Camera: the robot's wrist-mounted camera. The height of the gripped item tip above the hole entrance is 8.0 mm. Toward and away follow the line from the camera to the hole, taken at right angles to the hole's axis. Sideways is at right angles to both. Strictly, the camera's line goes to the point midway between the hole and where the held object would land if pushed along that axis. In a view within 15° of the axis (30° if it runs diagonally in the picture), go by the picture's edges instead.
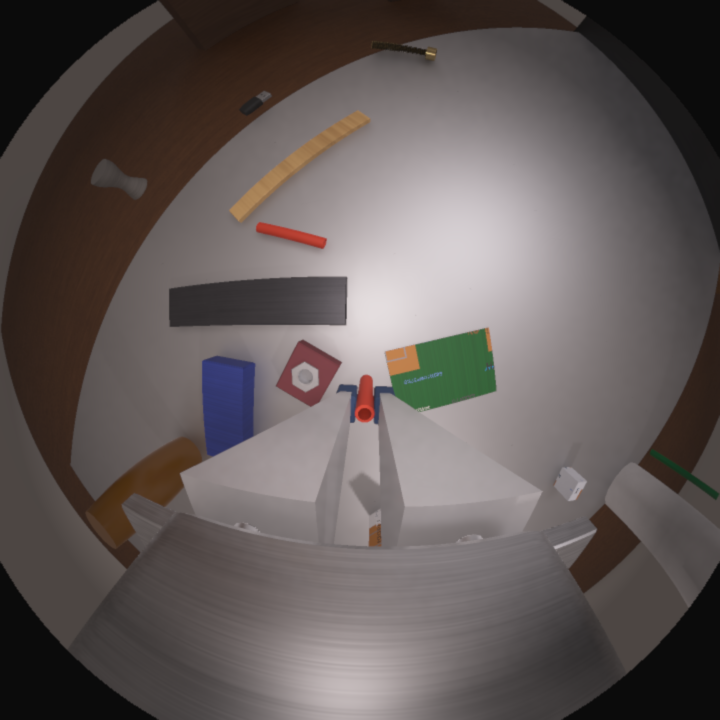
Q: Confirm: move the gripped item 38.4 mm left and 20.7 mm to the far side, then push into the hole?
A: Yes. It's already straight, so go ahead.
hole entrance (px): [304, 377]
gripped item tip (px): [366, 380]
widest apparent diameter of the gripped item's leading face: 13 px
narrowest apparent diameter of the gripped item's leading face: 13 px
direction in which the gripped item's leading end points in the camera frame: [0.04, -0.18, 0.98]
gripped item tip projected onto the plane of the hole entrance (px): [366, 377]
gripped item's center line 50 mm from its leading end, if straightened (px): [364, 408]
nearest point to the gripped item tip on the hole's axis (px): [301, 380]
